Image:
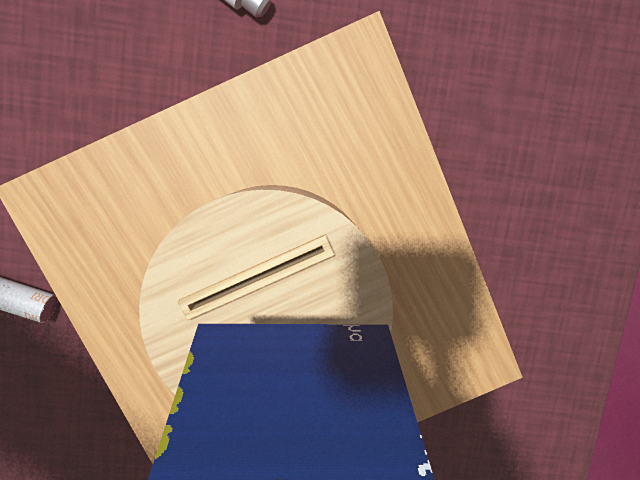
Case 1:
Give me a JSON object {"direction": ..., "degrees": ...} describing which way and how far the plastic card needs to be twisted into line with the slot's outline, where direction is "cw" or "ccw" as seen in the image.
{"direction": "ccw", "degrees": 26}

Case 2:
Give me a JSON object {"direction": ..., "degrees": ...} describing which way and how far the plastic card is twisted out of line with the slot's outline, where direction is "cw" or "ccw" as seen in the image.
{"direction": "cw", "degrees": 26}

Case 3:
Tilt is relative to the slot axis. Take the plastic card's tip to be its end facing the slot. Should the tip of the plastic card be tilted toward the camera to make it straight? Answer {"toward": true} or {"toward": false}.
{"toward": false}

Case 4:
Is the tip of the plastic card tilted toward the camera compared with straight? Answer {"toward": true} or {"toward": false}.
{"toward": true}

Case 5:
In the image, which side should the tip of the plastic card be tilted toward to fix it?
Right

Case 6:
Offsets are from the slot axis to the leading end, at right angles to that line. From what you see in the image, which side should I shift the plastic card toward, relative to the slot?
The left

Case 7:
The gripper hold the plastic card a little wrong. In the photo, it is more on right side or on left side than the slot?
Right side
